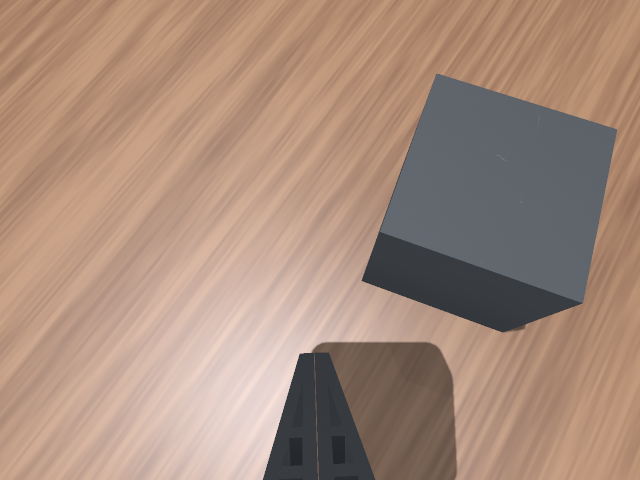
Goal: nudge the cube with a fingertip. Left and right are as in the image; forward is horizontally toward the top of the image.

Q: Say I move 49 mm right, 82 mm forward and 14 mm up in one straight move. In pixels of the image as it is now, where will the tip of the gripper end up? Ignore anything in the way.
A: (479, 85)

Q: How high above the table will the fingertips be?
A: 53 mm

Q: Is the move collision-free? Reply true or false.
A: false

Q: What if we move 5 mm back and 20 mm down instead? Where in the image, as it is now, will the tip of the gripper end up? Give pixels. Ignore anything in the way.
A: (314, 393)

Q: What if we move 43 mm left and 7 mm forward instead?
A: (159, 344)

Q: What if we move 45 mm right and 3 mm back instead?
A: (481, 382)
